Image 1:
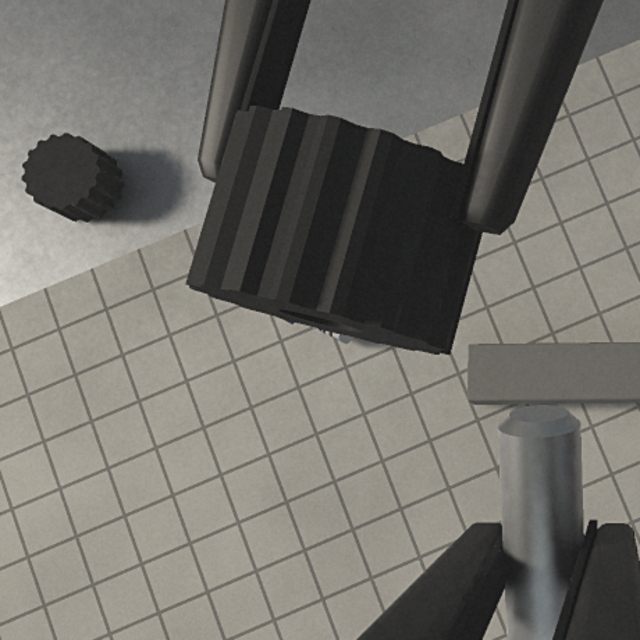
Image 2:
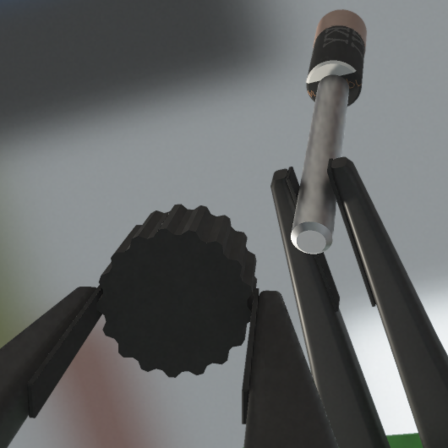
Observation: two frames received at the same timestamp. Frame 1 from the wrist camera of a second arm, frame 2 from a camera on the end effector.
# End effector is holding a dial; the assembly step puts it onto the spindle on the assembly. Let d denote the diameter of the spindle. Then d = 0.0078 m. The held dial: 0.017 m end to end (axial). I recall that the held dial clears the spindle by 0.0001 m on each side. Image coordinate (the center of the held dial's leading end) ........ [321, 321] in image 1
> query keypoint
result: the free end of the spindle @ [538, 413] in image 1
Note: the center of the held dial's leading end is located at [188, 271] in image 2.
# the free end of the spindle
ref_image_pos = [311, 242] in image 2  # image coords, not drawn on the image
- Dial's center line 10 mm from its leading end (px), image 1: [349, 222]
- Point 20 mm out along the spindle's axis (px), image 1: [531, 200]
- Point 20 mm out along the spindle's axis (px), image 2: [299, 320]
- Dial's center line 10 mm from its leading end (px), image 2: [180, 289]
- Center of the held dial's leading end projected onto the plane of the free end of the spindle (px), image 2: [197, 243]
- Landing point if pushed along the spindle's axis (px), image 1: [327, 400]

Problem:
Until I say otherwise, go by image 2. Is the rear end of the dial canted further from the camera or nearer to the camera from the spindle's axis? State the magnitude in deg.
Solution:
Nearer, 25°

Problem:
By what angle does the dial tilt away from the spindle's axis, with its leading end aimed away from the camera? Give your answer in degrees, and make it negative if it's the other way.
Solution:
25

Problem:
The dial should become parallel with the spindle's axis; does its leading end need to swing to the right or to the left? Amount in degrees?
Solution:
Right, 1°

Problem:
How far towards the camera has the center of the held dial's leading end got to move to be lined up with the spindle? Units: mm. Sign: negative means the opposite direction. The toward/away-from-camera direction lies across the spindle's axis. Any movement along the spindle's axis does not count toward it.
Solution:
7

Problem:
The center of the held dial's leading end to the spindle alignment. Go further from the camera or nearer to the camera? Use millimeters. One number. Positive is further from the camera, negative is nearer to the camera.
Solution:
-7

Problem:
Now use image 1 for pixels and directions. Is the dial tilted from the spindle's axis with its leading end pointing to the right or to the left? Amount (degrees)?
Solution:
Left, 18°

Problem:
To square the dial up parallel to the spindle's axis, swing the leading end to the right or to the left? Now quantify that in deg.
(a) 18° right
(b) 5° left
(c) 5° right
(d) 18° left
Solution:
a

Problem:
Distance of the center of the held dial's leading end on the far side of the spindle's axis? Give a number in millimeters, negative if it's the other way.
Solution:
9
